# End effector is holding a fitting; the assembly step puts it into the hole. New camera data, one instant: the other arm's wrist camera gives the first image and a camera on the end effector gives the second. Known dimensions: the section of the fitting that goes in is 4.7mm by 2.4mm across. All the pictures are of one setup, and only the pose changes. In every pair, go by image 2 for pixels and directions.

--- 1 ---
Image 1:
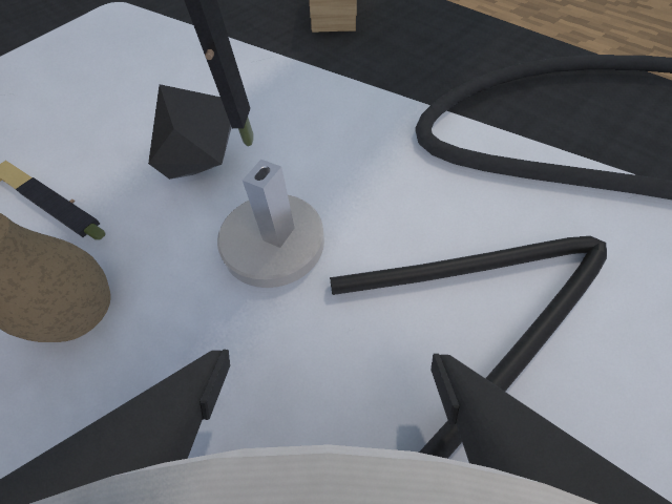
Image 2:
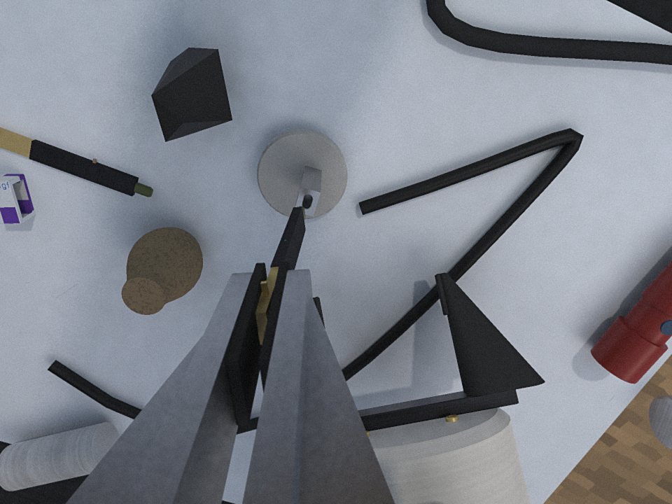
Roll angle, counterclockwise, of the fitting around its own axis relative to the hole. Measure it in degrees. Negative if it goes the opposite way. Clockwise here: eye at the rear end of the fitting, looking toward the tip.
24

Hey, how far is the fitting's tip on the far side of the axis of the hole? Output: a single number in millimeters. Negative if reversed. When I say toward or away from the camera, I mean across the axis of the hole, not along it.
-0.2
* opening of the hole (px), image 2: (307, 202)
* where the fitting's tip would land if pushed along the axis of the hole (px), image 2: (303, 200)

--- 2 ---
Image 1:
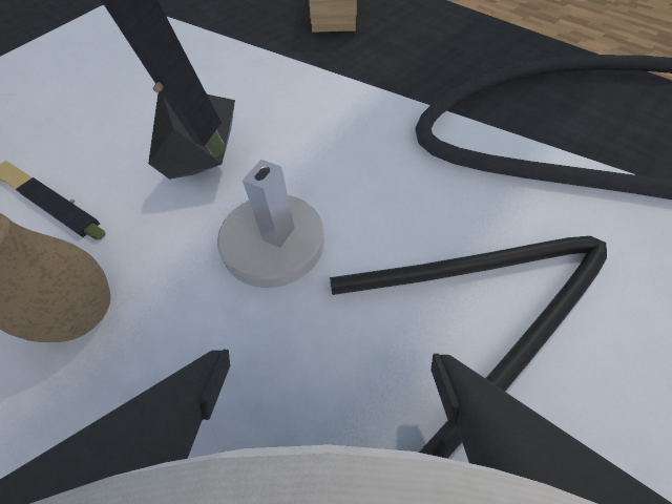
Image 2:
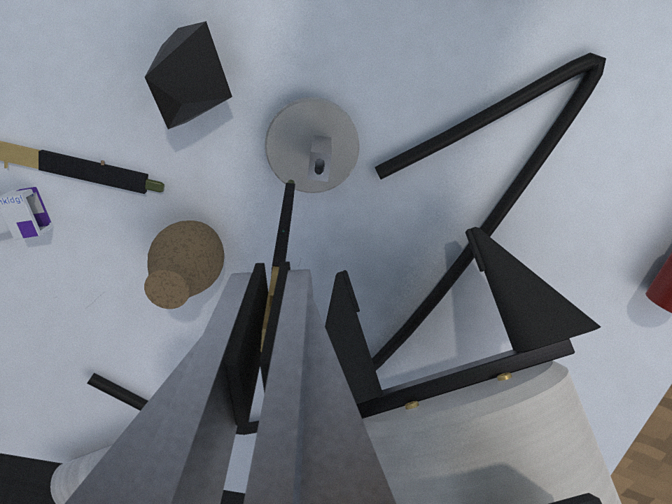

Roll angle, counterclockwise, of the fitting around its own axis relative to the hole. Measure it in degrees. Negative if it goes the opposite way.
1

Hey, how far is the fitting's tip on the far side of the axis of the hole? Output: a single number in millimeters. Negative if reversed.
5.1
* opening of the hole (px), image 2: (319, 167)
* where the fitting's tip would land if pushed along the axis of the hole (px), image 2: (292, 177)

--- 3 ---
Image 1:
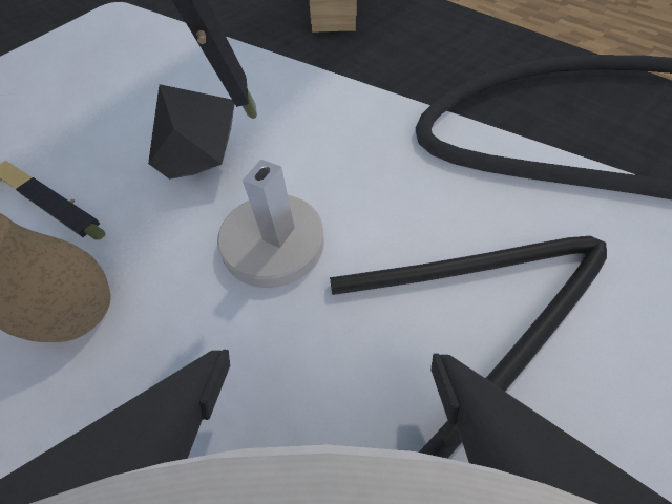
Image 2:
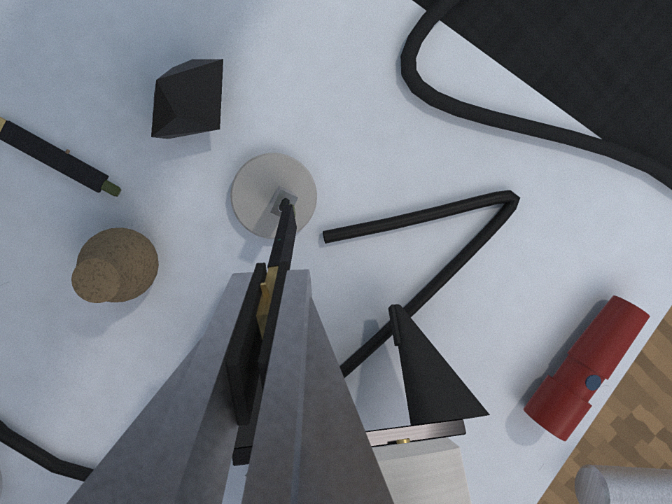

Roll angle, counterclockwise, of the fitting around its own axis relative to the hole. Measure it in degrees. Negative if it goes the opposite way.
36

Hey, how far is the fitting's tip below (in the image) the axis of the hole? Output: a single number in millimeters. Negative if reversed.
-0.4
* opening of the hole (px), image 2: (284, 205)
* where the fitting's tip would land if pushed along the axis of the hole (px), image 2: (289, 203)

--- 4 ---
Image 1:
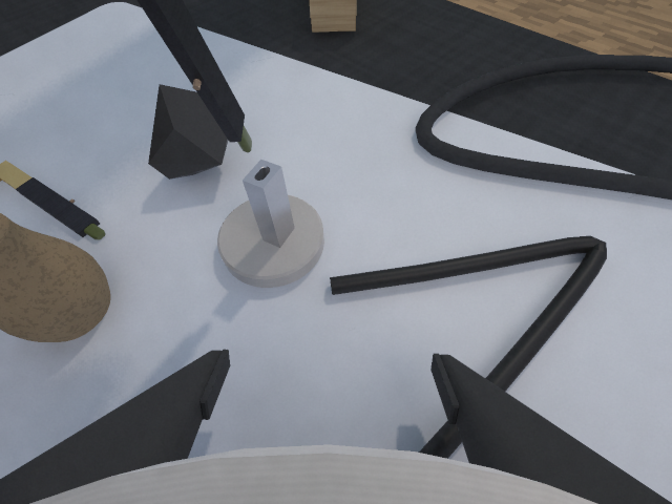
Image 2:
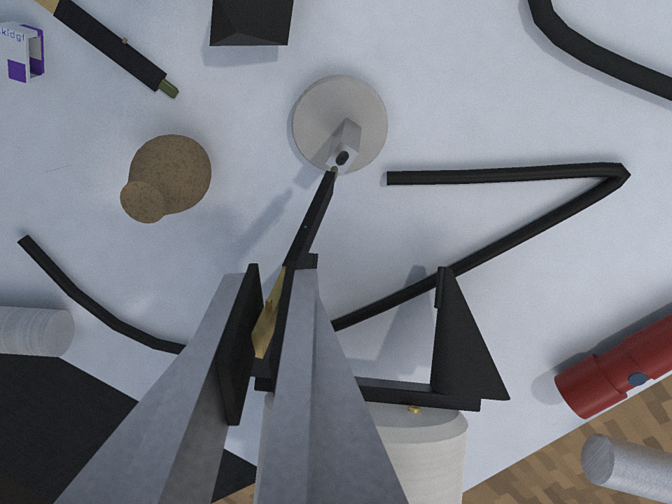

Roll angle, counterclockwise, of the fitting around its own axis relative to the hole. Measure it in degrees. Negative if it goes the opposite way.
26

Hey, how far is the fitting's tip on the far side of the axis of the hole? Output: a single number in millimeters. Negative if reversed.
0.7
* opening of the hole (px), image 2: (341, 158)
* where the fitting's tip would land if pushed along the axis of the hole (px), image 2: (337, 159)
